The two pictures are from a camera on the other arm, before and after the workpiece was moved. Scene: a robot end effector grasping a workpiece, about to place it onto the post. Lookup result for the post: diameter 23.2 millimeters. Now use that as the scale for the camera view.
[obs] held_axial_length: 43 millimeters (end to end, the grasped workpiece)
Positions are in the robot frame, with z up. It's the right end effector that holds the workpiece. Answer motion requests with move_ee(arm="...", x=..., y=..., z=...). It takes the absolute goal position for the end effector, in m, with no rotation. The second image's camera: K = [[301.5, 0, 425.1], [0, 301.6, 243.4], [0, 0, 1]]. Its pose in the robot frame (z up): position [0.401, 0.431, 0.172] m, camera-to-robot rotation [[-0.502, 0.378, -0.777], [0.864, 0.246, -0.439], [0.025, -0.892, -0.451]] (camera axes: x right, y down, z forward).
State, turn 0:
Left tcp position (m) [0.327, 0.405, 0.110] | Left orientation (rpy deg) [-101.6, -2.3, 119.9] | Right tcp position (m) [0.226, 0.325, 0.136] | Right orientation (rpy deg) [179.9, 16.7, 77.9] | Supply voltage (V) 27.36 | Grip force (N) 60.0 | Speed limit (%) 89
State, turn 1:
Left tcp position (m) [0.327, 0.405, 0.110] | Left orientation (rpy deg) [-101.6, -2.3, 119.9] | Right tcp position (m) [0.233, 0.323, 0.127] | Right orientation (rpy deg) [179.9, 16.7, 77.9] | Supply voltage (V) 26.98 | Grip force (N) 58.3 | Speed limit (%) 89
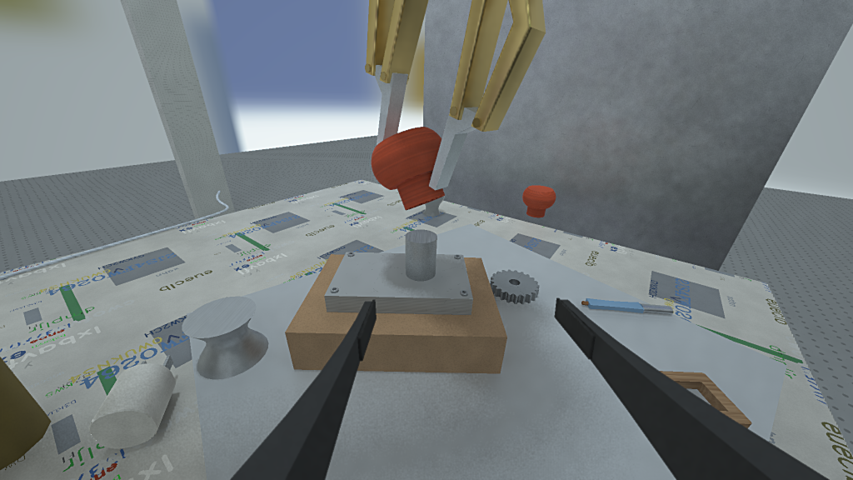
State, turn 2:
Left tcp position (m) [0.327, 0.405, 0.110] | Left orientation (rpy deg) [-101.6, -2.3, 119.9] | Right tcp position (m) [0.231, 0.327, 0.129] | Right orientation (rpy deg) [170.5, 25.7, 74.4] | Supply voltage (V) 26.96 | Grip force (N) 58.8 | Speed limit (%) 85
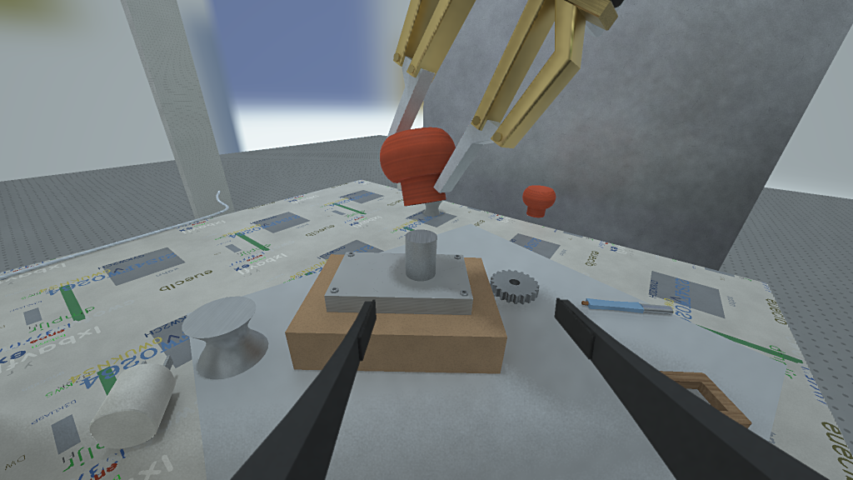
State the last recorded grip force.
58.8 N

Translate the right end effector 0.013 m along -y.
move_ee(arm="right", x=0.231, y=0.314, z=0.129)
